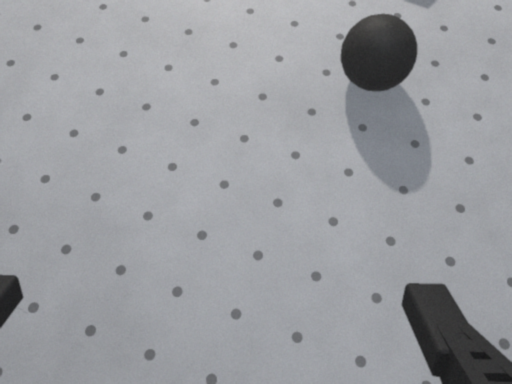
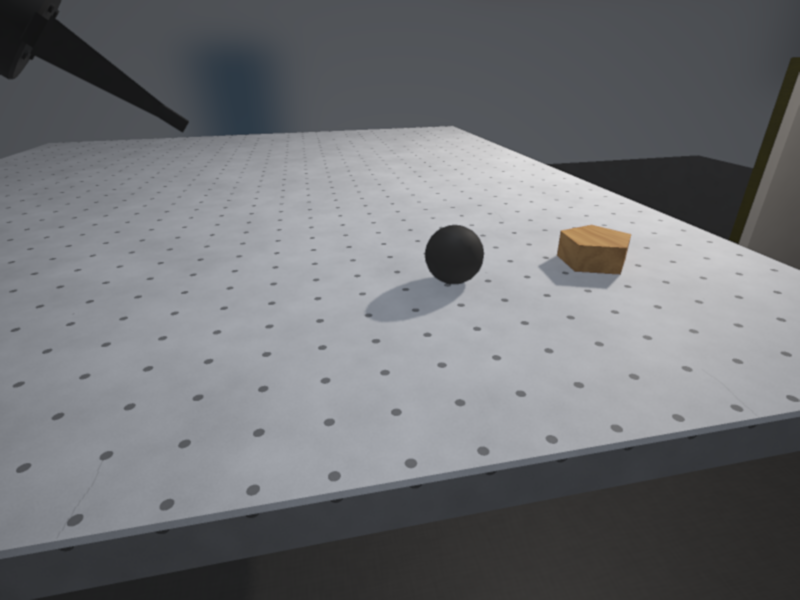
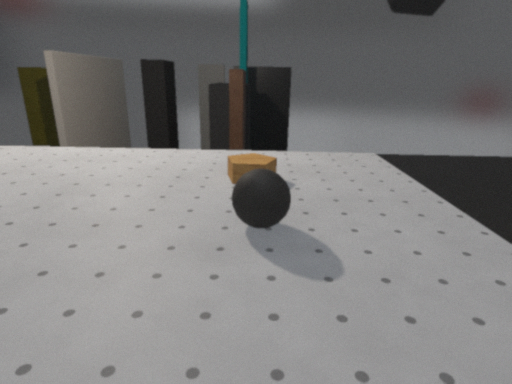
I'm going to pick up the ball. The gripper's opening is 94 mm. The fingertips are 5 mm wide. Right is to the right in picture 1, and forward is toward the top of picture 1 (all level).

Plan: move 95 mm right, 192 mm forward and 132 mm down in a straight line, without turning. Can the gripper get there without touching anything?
No
